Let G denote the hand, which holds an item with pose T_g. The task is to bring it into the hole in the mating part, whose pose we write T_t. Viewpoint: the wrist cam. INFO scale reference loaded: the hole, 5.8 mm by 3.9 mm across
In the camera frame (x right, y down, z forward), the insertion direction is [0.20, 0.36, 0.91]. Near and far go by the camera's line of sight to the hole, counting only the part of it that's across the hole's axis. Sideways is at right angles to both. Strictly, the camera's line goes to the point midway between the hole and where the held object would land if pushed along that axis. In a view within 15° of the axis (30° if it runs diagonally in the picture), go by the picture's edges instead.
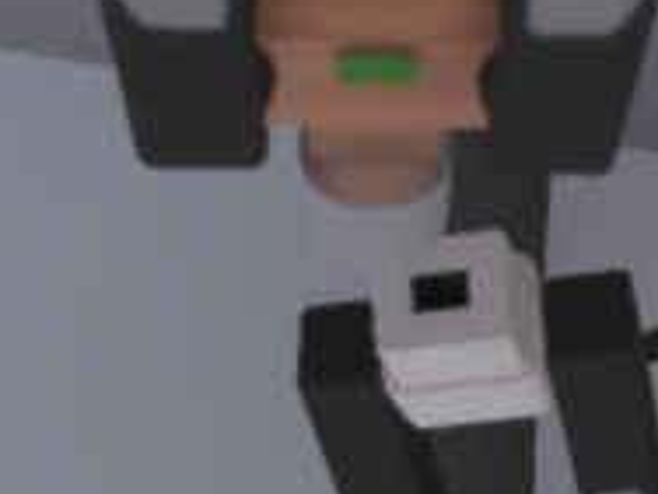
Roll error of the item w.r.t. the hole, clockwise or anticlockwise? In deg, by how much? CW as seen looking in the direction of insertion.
clockwise, 4°
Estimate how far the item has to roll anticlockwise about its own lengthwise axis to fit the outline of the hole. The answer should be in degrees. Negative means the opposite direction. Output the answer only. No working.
4
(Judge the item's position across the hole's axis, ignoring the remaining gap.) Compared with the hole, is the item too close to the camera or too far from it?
Too close
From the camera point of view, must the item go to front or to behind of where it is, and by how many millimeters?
To behind, 4 mm
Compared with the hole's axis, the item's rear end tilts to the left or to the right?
right
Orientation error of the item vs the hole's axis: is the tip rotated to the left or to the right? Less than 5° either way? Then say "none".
left
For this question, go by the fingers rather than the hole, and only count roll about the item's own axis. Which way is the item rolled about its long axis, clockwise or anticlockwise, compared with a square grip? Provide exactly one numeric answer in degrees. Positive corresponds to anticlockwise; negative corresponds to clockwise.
0
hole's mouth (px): [440, 291]
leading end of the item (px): [374, 251]
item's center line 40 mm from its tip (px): [377, 58]
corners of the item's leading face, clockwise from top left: [342, 231], [406, 232], [405, 271], [342, 270]
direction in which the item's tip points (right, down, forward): [-0.01, 0.39, 0.92]
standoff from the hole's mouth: 28 mm
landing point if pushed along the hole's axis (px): [430, 339]
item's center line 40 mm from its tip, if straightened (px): [262, 76]
